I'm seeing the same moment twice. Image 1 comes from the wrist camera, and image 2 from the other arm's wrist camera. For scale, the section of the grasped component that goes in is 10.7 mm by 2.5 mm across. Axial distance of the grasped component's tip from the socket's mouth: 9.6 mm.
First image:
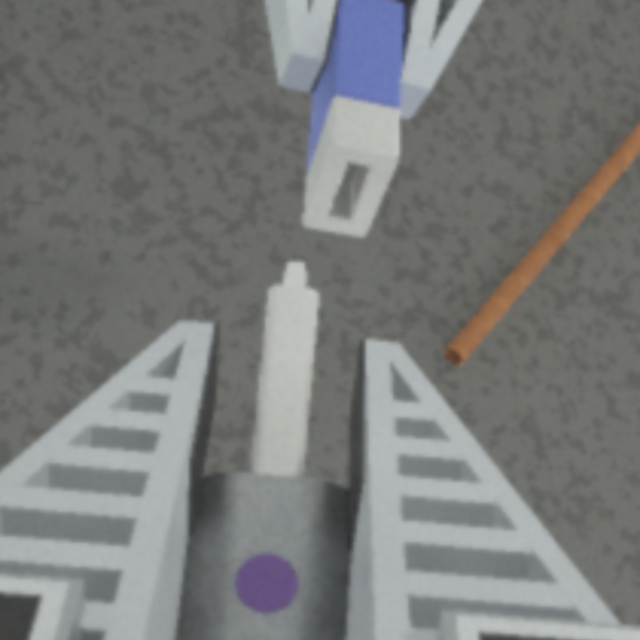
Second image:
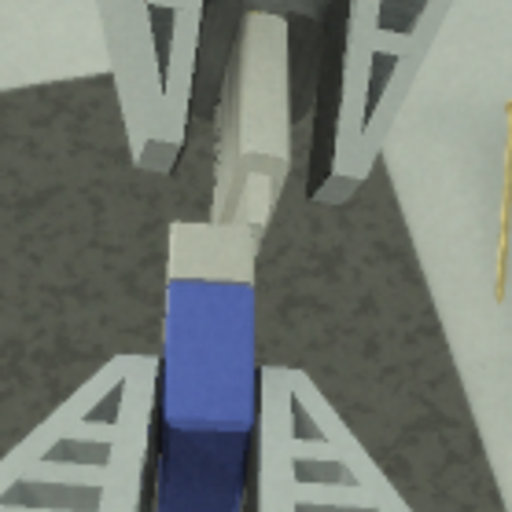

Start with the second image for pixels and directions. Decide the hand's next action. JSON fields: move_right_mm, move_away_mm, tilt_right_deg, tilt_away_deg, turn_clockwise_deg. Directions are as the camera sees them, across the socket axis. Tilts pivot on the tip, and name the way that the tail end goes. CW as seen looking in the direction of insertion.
{"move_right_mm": -4.4, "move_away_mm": -5.9, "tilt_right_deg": -1, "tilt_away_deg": -1, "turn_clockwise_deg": 8}
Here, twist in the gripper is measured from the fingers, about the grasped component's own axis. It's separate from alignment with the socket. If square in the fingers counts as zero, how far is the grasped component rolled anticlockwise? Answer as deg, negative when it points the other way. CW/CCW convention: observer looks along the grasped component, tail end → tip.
0
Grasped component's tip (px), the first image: (295,280)
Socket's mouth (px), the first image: (348,193)
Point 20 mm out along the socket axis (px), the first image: (340,339)
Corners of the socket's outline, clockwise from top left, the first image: (348,163), (370,168), (349,221), (327,217)
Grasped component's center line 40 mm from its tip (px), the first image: (264,603)
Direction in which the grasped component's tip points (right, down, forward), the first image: [0.05, -0.91, 0.40]
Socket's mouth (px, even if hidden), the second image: (207,278)
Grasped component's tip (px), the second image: (248,247)
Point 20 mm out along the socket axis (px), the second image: (209,139)
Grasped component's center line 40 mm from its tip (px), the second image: (251,10)
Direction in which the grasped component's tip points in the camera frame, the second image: [0.01, 0.84, -0.55]
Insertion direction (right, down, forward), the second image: [0.02, 0.84, -0.54]
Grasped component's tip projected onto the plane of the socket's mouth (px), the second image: (248,315)
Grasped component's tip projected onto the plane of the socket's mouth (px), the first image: (300,213)
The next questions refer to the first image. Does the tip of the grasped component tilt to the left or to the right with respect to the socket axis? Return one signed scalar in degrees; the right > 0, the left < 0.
+1
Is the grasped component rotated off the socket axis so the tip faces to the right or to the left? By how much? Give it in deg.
Right, 1 degree
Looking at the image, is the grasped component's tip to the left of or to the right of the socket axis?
Left
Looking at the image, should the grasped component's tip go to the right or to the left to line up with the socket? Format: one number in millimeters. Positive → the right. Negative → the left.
+5.7
